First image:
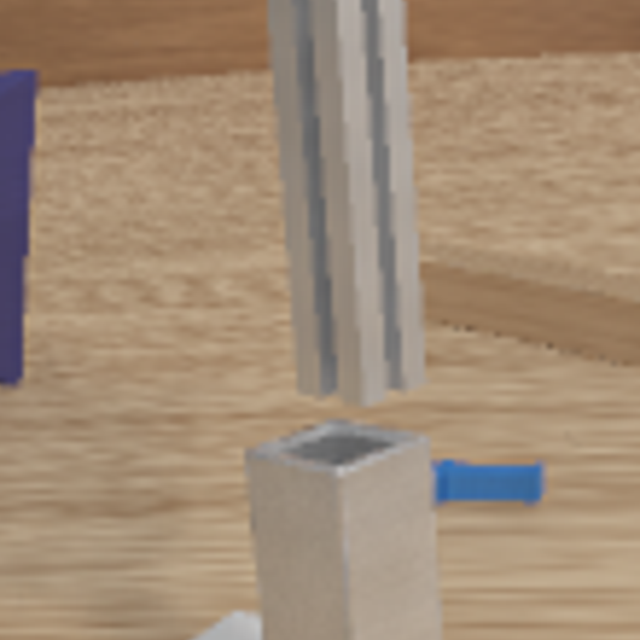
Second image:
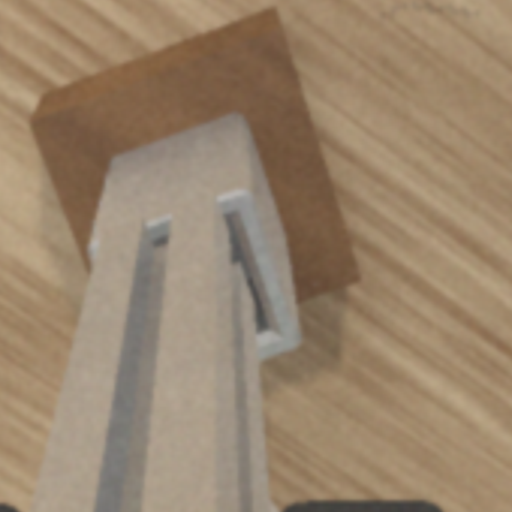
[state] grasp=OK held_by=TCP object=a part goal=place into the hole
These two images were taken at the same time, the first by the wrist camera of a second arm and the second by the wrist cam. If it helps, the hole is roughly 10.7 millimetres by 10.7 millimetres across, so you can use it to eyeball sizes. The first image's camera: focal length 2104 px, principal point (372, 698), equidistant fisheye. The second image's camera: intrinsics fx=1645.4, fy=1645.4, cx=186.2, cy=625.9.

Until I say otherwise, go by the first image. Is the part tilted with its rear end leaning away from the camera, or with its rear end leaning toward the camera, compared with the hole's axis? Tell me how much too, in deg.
toward, 1°
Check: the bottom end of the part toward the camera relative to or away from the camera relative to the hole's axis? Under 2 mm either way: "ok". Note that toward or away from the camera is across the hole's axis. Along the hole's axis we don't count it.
toward
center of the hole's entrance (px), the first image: (336, 442)
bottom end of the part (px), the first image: (362, 388)
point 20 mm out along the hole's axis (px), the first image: (322, 269)
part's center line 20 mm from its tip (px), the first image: (349, 210)
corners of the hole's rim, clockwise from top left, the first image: (269, 448), (335, 424), (403, 437), (338, 462)
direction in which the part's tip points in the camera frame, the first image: [0.07, 0.91, 0.42]
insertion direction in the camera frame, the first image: [0.07, 0.91, 0.40]
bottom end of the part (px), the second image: (178, 267)
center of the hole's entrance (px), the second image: (195, 298)
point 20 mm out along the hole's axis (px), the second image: (193, 370)
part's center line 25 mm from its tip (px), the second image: (171, 356)
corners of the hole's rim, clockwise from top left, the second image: (118, 262), (232, 222), (271, 332), (160, 370)
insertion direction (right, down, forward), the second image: [0.01, -0.46, 0.89]
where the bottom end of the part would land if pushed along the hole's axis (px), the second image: (179, 246)
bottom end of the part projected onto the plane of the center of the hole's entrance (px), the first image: (366, 449)
